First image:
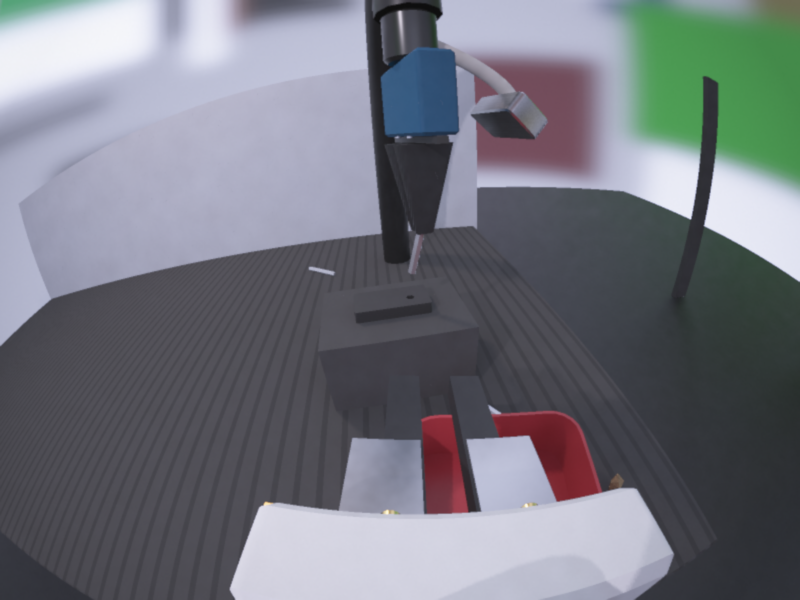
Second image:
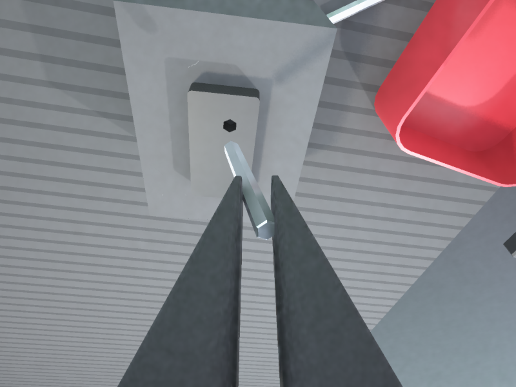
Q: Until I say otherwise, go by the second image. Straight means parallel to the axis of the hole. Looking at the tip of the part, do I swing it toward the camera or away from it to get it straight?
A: Toward
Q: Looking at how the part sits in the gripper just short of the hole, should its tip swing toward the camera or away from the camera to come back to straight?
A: Its tip should swing 12° toward the camera.
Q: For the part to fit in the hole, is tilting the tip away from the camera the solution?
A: No
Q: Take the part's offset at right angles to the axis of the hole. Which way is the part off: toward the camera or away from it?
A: Toward the camera, 3.0 mm.
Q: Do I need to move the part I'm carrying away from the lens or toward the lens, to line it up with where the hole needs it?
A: I need to move it away from the lens.
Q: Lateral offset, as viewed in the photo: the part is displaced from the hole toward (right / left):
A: Right
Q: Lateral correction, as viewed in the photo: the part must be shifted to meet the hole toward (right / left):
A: Left
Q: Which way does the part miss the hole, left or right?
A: right
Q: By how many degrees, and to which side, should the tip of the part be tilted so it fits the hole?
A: 11° to the right
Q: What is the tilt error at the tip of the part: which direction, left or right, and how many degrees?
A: Left, 11°
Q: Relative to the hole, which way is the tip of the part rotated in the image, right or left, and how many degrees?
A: Left, 11 degrees
